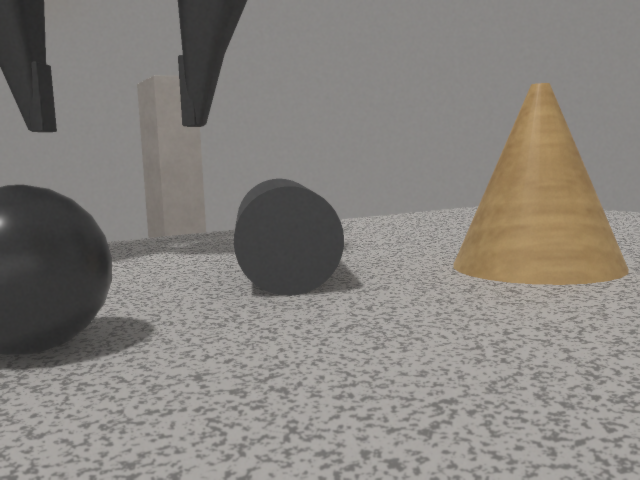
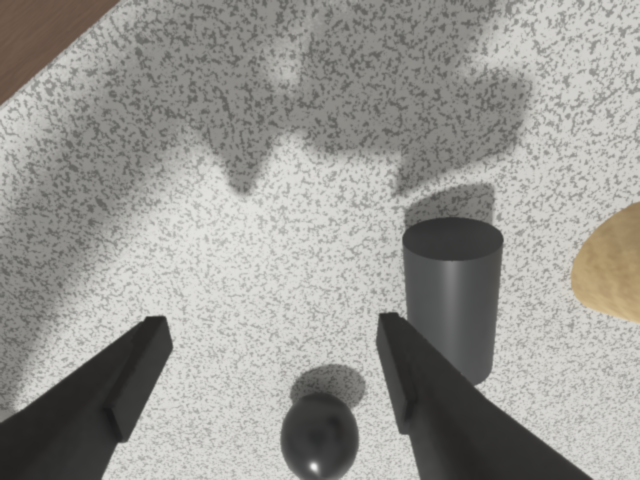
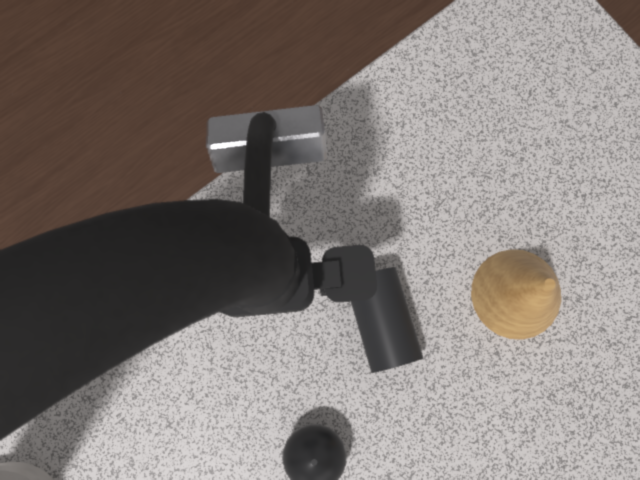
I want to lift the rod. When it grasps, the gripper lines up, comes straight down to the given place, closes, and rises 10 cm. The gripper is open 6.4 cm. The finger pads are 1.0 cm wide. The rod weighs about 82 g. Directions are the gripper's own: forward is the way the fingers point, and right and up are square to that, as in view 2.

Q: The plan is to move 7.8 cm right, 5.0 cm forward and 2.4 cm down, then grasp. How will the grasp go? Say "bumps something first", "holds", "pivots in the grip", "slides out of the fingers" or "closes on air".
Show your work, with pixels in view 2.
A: Open fingertips: (380, 296) and (509, 294)
Their height above the table: 1.6 cm
Way in: clear.
The fingers overlap it by 2.5 cm from their tips.
Width at the pads: 4.2 cm
Once gripped, the pads press on it about 10° from head-on.
Weight: about 82 g
Center of mass: (449, 302), 0.1 cm horizontally from the middle of where it's gripped
The pads can hold that.
Answer: holds

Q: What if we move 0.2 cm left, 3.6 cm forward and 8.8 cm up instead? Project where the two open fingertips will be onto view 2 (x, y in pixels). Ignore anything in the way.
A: (153, 10) and (373, 15)

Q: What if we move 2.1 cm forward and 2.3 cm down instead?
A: (200, 340) and (361, 337)

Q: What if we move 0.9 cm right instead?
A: (199, 331) and (403, 327)

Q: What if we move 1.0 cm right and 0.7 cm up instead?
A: (198, 314) and (409, 310)

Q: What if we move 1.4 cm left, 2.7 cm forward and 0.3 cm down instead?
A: (160, 289) and (326, 287)

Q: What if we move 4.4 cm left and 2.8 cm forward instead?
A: (80, 283) and (250, 281)

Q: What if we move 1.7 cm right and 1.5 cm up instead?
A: (221, 291) and (438, 288)

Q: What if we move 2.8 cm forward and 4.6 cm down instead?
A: (212, 369) and (356, 366)
